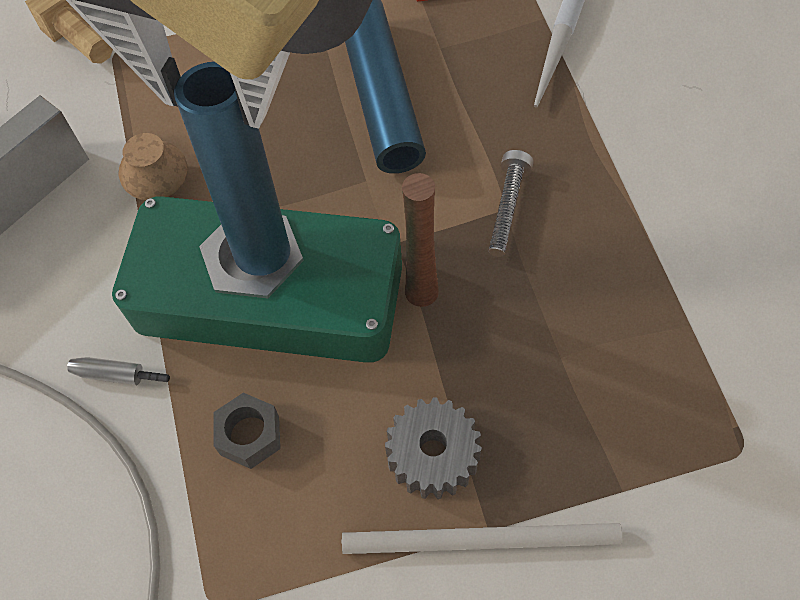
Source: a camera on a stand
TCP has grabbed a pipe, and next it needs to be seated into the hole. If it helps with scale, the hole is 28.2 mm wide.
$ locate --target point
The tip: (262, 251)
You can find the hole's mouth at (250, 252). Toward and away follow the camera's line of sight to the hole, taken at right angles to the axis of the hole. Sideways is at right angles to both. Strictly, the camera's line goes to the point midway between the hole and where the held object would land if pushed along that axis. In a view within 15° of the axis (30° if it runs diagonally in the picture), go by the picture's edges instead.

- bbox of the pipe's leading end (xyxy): [233, 228, 290, 275]
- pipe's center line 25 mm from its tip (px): (251, 217)
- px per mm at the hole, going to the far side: 2.0
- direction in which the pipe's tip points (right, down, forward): [0.05, 0.52, 0.86]
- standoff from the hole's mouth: 3.4 mm
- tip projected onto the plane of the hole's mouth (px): (263, 255)

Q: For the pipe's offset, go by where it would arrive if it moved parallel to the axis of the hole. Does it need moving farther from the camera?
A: Yes.

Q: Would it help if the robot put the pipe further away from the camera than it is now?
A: Yes

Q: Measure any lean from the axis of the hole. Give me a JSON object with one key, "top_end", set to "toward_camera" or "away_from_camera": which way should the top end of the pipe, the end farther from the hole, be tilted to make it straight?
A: {"top_end": "toward_camera"}

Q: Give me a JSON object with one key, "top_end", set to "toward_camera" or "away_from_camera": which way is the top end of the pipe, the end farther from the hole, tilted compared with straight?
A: {"top_end": "away_from_camera"}
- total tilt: 4 deg
